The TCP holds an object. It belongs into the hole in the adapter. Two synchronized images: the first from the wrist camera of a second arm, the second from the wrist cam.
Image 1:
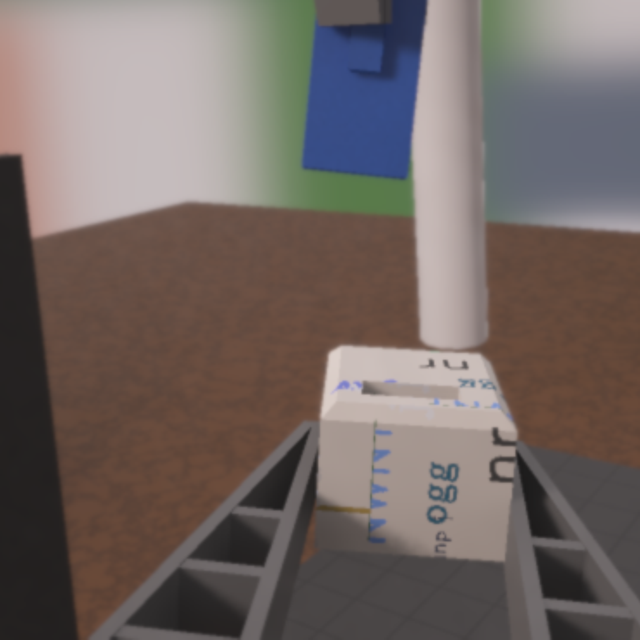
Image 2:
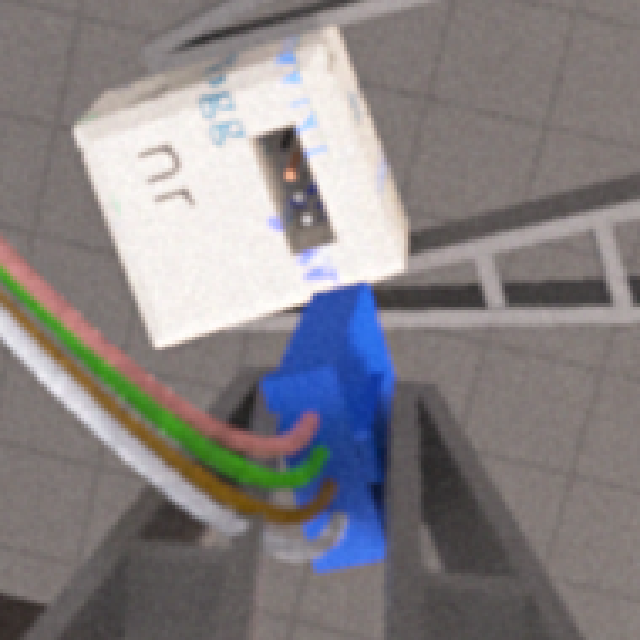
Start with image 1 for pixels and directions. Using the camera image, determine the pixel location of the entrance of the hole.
(411, 390)

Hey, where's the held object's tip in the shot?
(355, 173)

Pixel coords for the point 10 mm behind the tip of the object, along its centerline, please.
(363, 92)

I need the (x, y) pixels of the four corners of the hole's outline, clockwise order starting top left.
(362, 380), (459, 386), (463, 400), (361, 394)

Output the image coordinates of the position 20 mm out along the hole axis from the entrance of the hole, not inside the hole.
(421, 245)

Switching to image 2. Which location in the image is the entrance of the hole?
(293, 190)

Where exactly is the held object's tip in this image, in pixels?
(360, 355)

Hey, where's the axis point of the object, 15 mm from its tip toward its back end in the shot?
(342, 413)

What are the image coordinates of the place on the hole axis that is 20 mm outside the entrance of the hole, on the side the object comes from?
(275, 245)

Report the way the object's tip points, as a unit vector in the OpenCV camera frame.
[0.20, -0.07, 0.98]

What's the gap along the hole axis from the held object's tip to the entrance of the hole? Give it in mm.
30 mm

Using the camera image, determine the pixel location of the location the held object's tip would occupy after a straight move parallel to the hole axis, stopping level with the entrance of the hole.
(373, 256)

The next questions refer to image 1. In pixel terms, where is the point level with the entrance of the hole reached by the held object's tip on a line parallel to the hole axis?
(343, 400)

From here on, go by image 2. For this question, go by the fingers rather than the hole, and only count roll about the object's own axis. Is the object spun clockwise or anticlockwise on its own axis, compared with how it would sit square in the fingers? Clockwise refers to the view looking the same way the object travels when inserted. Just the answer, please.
anticlockwise

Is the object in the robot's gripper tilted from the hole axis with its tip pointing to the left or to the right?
right

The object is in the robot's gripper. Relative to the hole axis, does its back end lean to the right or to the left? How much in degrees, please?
3° left

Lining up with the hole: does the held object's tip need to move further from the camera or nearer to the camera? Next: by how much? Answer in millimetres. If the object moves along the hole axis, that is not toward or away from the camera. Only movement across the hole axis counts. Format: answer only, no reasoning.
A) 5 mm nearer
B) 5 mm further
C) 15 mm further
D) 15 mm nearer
A

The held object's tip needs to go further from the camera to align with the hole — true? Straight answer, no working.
no

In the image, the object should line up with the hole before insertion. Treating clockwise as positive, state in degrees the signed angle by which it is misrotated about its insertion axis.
+4°

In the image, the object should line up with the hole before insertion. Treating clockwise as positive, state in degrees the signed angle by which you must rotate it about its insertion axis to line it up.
-4°

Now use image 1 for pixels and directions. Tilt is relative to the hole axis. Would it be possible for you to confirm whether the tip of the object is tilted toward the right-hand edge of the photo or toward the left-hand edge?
It is tilted toward the left-hand edge.

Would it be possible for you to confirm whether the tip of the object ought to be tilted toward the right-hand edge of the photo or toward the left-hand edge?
It ought to be tilted toward the right-hand edge.

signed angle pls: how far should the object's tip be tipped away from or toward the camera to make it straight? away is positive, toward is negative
+2°

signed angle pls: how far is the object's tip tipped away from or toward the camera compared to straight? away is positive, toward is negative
-2°
